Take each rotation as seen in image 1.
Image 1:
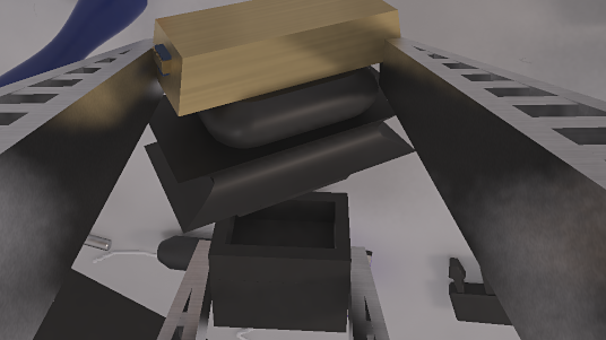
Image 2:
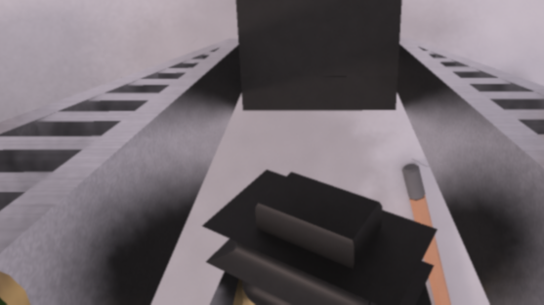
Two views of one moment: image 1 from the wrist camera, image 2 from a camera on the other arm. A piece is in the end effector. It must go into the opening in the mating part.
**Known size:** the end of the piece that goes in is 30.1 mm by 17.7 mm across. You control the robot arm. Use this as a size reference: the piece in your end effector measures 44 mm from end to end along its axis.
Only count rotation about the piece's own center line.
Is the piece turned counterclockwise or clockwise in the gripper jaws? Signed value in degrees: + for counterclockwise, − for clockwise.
25
